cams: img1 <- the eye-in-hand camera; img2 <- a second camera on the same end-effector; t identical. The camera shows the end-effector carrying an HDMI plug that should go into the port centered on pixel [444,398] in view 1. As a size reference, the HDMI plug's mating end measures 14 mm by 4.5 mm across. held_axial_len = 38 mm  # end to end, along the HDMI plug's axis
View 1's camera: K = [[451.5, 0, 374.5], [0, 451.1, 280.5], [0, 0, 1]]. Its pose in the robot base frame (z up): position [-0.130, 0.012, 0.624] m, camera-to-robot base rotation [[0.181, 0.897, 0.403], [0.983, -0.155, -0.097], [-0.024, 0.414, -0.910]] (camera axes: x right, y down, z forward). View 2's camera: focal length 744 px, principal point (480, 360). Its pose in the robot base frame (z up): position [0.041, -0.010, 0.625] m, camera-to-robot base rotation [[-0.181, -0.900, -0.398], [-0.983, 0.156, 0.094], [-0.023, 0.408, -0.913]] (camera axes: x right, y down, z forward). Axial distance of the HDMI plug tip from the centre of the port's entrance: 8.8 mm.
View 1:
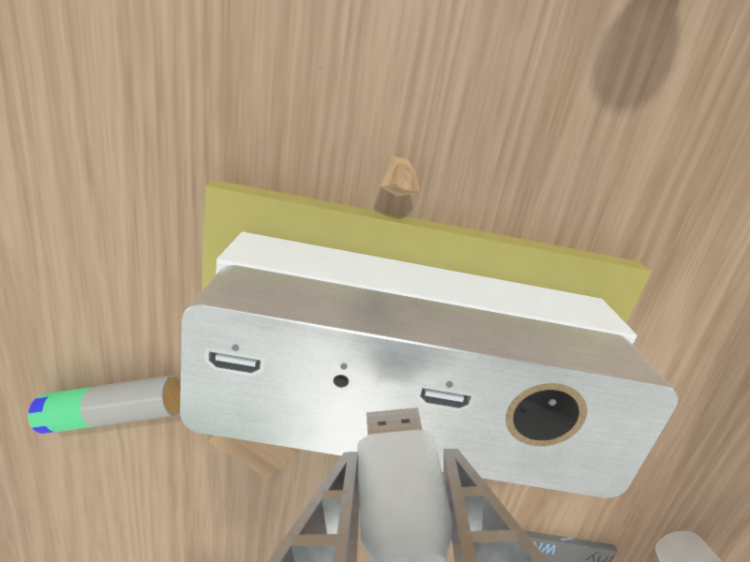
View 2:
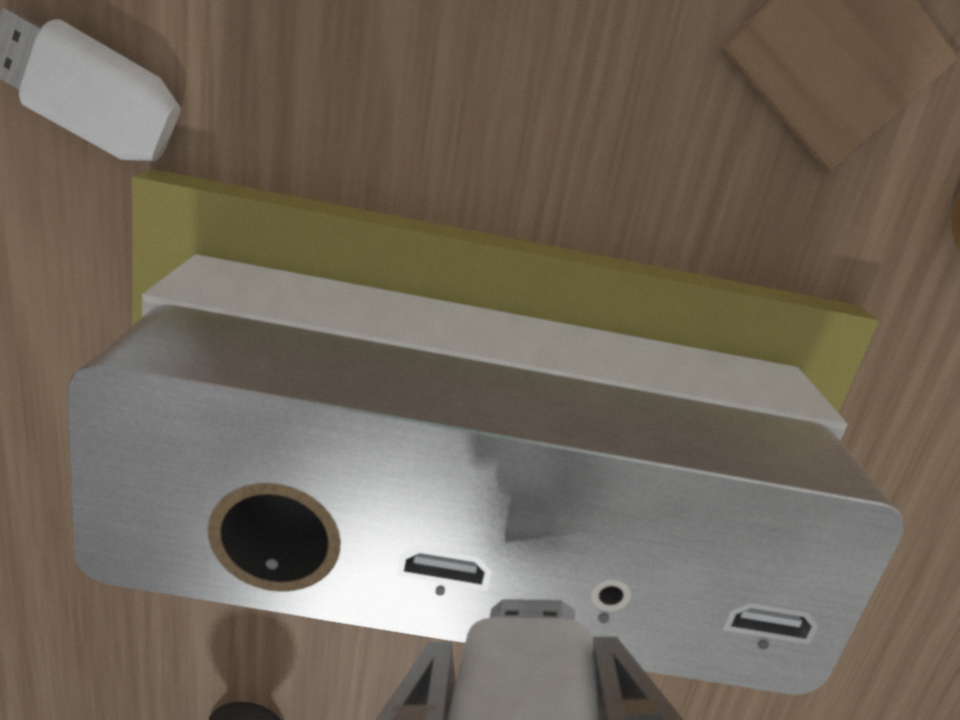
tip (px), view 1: (392, 414)
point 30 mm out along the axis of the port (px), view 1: (460, 484)
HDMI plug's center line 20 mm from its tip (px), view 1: (401, 483)
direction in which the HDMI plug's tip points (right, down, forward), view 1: [-0.07, -0.56, 0.83]
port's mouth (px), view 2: (444, 567)
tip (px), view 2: (532, 610)
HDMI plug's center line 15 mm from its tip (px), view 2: (527, 668)
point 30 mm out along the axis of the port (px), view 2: (430, 708)
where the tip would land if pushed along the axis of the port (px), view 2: (530, 575)
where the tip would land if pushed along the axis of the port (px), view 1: (392, 394)
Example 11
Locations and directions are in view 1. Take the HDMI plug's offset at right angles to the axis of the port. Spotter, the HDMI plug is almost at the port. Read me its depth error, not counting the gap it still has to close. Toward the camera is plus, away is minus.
+3 mm
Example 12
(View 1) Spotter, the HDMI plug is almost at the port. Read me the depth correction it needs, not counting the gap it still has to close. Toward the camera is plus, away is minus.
-3 mm
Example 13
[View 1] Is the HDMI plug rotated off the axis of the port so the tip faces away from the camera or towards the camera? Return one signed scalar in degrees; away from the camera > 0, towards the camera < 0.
-10
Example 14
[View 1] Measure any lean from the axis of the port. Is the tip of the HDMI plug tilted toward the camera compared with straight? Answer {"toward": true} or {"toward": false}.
{"toward": true}
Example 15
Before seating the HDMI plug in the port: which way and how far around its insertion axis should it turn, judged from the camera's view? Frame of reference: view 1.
clockwise 14°
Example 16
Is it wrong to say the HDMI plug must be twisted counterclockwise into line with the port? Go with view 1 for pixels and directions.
Yes
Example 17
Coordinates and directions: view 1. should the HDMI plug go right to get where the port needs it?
yes
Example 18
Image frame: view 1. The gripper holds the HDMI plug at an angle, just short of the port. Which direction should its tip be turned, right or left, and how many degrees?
Right, 4 degrees
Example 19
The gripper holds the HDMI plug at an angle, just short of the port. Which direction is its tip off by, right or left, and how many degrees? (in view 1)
Left, 4 degrees
